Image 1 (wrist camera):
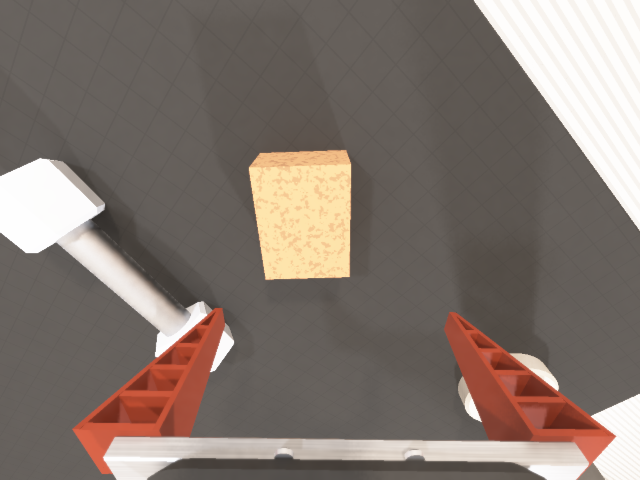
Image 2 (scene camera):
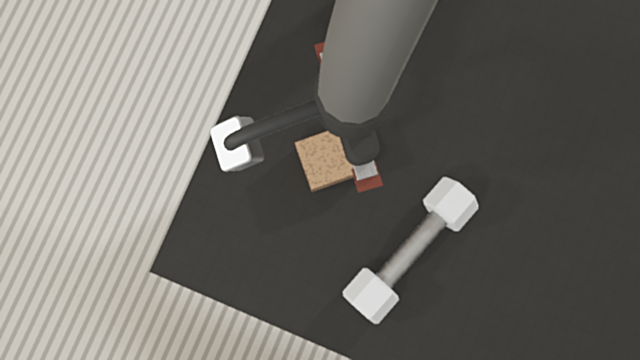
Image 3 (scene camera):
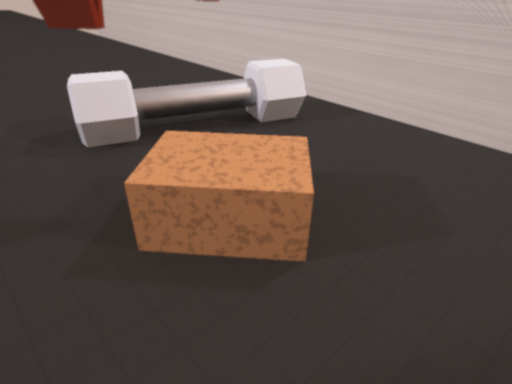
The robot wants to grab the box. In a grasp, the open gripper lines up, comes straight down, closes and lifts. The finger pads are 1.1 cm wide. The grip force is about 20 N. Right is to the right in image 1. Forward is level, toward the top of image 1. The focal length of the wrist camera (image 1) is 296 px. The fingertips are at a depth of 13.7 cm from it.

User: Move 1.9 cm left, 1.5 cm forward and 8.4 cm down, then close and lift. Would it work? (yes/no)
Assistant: yes
